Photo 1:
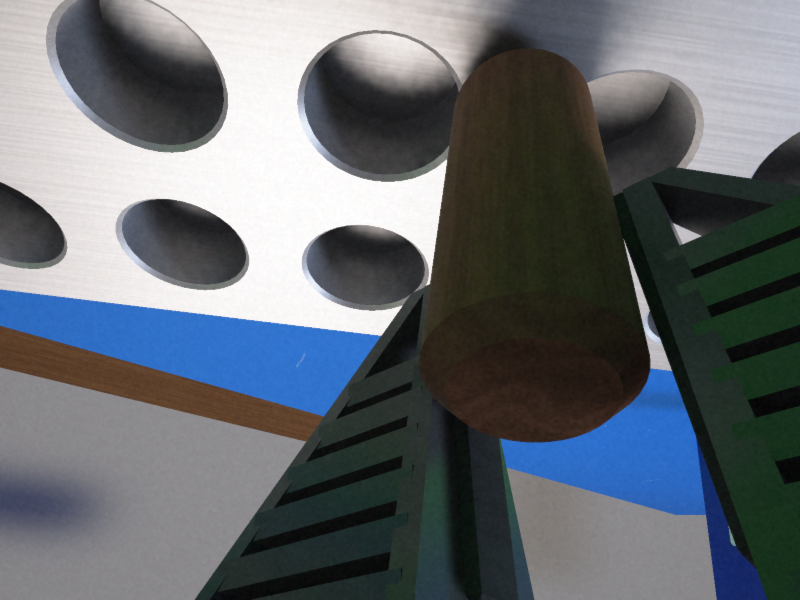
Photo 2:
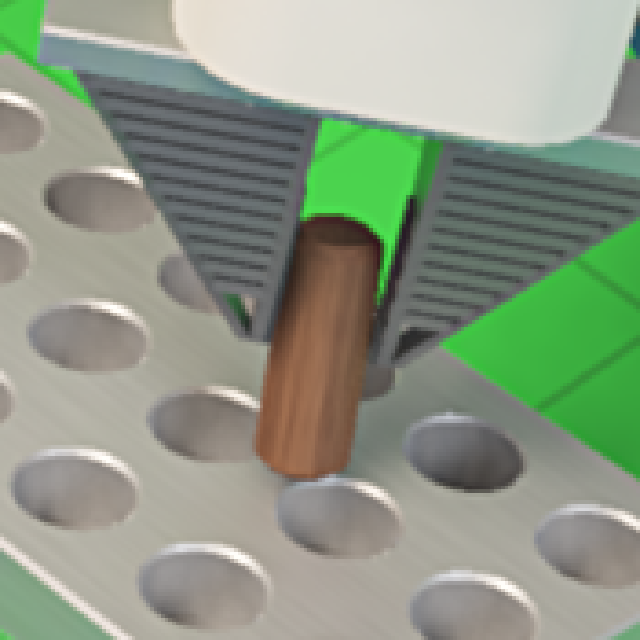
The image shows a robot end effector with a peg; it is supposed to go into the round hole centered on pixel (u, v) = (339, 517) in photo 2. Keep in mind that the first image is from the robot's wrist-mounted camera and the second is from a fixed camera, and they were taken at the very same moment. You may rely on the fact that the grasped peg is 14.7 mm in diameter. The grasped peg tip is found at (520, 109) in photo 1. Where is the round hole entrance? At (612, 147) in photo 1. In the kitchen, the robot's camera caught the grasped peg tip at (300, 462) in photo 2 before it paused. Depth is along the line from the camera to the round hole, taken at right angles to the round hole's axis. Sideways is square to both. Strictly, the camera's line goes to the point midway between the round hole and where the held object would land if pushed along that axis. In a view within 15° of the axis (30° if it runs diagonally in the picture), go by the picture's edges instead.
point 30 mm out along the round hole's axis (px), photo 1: (672, 362)
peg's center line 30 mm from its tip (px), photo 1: (527, 299)
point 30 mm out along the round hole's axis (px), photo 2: (369, 351)
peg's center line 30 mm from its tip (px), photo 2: (329, 284)
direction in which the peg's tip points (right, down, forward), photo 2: [-0.17, 0.86, 0.49]
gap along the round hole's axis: 0.8 mm
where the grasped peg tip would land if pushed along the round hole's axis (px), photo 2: (299, 467)
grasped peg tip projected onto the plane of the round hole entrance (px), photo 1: (520, 105)

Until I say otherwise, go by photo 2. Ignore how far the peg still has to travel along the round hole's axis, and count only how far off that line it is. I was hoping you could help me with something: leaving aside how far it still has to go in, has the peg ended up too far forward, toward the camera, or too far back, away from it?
back

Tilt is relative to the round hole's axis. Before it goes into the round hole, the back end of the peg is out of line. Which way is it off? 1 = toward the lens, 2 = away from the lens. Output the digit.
2

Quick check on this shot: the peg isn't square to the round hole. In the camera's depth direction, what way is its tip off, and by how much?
Toward the camera, 7°

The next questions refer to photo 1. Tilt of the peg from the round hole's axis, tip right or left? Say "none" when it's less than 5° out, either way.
none

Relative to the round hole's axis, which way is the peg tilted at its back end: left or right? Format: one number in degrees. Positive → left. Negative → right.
1

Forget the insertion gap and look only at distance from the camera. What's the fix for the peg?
Move it away from the camera.
